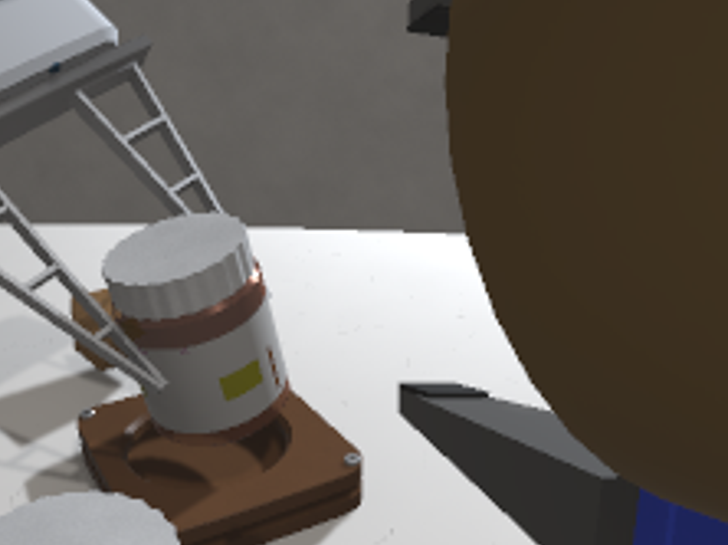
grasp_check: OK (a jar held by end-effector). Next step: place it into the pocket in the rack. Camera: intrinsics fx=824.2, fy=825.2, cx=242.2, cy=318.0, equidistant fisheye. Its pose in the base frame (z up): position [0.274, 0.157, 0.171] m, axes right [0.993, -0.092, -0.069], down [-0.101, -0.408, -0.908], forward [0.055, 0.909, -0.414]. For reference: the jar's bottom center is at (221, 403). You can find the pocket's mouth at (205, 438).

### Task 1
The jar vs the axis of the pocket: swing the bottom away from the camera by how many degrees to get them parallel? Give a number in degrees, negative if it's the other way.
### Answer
-6

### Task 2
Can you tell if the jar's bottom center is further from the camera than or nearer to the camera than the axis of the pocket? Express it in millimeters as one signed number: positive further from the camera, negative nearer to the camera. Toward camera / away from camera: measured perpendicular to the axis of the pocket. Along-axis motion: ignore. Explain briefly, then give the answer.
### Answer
Bottom at (221, 403), pocket at (205, 438)
Gap along the axis ≈ 9.4 mm
Pushed straight in, it lands at (223, 426)
Its miss has a component of 9.8 px further from the camera
Scale that way ≈ 1.51 px/mm
Offset = 9.8 / 1.51 = 6.5 mm
Answer: +6.5

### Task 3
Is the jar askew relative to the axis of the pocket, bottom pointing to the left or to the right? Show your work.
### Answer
Bottom at (221, 403)
50 mm back along its center line: (183, 281)
If it were straight, that would be at (209, 270)
The difference has a component of 26.9 px to the left
At about 3.11 px/mm, that's 26.9 / 3.11 = 8.6 mm
Its tail end leans asin(8.6 / 50) = 10° that way, so its bottom points to the right
Answer: Right

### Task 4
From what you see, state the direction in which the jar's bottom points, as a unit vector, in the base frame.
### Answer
[0.17, 0.09, -0.98]

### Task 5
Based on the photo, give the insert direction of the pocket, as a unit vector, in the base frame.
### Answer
[0.00, 0.00, -1.00]

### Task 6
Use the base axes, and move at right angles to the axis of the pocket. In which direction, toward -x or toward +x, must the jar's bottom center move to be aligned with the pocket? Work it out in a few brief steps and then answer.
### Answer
Move to the right ≈ -6.9 mm, along [1.00, -0.01, 0.00]
Move further from the camera ≈ -6.5 mm, along [0.01, 1.00, 0.00]
x: -6.9 × 1.0 + -6.5 × 0.01 = -7.0 mm
Answer: -x

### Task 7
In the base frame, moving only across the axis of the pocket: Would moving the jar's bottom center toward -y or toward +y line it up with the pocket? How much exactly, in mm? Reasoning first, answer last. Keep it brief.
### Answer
Move to the right ≈ -6.9 mm, along [1.00, -0.01, 0.00]
Move further from the camera ≈ -6.5 mm, along [0.01, 1.00, 0.00]
y: -6.9 × -0.01 + -6.5 × 1.0 = -6.4 mm
Answer: -y, 6.4 mm
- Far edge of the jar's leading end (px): (216, 368)
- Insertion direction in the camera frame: [0.07, 0.91, 0.41]
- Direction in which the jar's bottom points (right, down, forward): [0.23, 0.83, 0.50]
